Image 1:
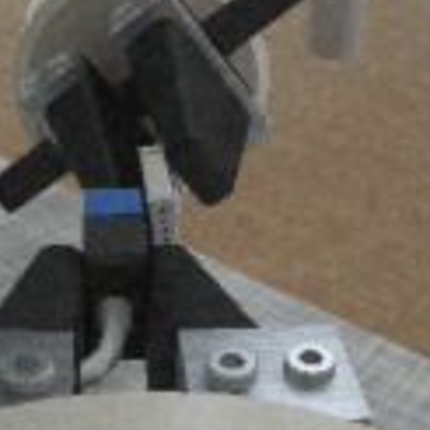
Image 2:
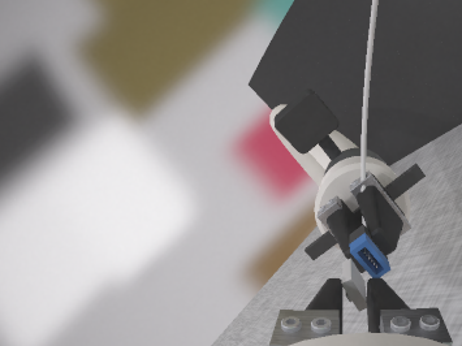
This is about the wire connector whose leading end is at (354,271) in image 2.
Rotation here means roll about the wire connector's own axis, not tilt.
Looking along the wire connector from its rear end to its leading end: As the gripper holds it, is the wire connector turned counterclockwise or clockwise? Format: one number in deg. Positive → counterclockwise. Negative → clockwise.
28
